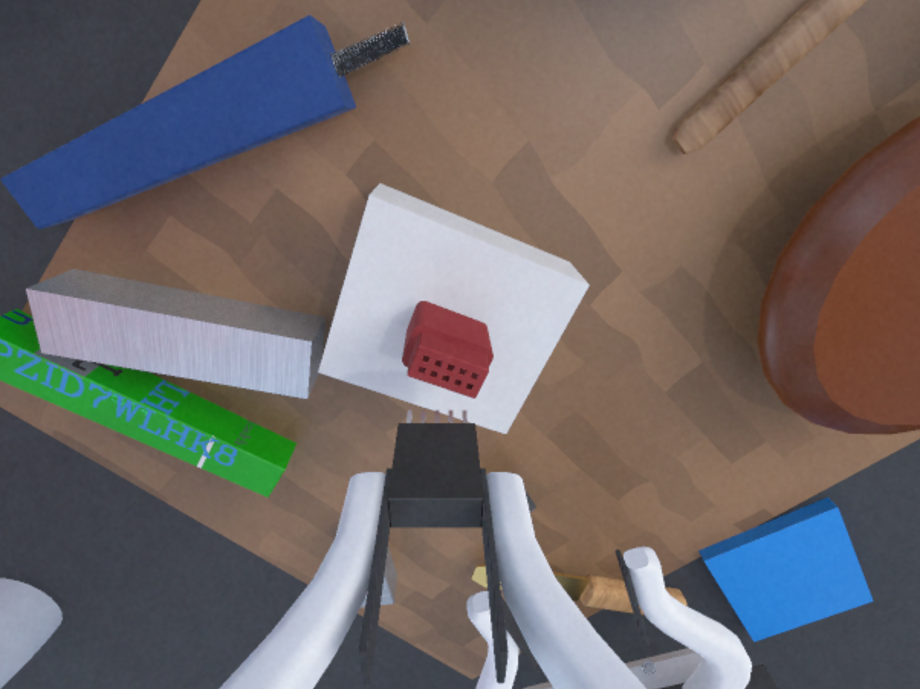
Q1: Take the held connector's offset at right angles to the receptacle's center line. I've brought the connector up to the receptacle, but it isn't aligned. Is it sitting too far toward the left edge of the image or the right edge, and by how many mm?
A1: The left edge, 2.9 mm
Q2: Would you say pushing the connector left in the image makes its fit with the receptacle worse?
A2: Yes
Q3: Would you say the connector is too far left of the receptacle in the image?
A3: Yes
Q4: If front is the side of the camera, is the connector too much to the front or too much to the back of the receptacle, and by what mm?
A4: Too much to the back, 7.4 mm.
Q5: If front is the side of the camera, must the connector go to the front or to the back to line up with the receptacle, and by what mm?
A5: To the front, 7.4 mm.
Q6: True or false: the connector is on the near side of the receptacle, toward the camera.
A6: False
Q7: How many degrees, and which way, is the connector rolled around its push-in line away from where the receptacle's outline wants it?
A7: 21° counterclockwise.
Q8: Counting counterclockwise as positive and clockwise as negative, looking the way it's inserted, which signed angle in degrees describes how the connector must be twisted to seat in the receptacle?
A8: -21°
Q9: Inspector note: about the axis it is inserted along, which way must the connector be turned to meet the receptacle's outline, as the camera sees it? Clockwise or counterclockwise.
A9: clockwise
